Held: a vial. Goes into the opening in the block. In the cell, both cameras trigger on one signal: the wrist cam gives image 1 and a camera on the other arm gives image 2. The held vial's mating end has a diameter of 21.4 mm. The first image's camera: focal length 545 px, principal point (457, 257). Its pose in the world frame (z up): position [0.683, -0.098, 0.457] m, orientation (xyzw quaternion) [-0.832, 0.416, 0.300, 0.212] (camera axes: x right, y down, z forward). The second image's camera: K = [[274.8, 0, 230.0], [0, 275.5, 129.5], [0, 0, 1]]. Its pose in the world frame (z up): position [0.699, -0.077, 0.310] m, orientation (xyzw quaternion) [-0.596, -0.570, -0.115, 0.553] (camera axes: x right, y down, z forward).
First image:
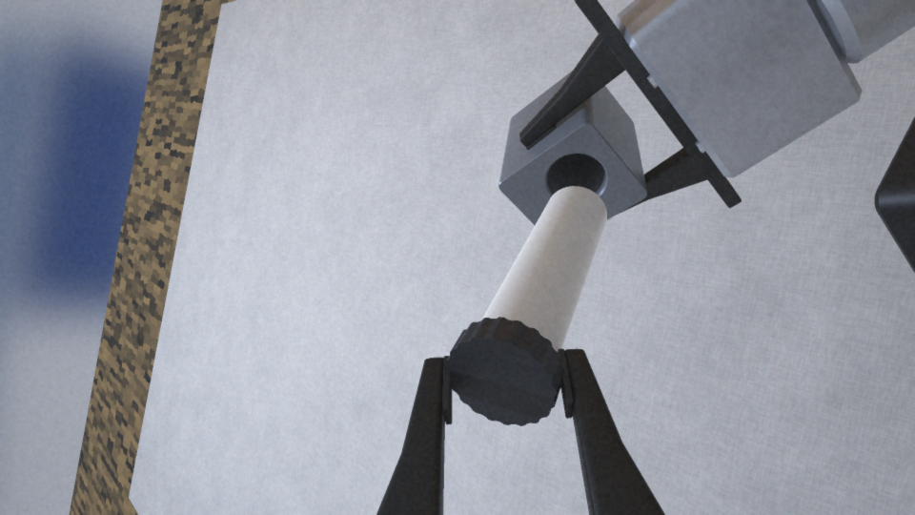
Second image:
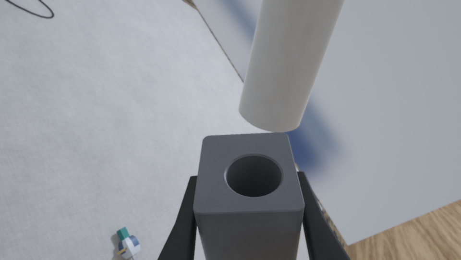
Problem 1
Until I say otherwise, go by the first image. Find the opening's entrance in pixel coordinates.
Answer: (576, 180)
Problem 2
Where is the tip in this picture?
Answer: (576, 212)
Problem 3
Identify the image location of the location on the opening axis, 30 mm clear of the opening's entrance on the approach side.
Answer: (576, 224)
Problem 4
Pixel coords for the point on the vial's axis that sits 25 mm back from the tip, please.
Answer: (561, 247)
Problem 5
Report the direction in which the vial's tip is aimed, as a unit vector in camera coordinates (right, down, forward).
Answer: [0.37, -0.51, 0.78]
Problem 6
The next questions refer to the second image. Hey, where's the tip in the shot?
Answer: (268, 116)
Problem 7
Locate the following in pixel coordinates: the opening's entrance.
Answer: (253, 173)
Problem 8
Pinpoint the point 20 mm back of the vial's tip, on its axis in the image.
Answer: (284, 60)
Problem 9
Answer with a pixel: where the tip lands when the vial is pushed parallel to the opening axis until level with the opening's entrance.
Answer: (267, 180)
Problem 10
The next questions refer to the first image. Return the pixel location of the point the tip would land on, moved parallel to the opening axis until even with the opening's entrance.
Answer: (576, 166)
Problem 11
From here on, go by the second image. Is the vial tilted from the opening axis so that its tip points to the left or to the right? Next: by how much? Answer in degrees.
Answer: 14 deg left
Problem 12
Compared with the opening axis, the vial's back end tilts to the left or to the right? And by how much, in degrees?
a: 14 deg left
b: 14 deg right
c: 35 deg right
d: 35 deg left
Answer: b
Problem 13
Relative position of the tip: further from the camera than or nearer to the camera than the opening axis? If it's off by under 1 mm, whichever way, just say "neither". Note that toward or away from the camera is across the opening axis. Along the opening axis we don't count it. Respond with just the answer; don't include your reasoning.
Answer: nearer
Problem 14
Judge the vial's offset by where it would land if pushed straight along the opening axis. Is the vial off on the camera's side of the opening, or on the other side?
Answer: the camera's side
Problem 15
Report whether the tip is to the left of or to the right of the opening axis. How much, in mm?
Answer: 5.7 mm right
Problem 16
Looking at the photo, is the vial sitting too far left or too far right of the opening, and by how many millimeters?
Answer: Too far right, 5.7 mm
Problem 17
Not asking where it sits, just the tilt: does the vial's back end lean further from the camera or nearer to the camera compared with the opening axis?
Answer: further
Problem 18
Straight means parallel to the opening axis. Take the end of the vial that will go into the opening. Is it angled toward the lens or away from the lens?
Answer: Toward the lens
